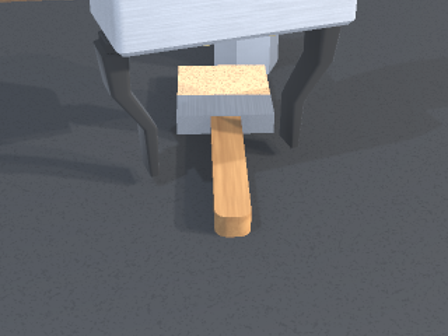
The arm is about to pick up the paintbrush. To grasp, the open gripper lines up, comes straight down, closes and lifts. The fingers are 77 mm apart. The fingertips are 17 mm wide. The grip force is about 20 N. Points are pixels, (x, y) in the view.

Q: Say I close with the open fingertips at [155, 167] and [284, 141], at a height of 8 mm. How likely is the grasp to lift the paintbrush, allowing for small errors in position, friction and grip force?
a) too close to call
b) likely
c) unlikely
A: b
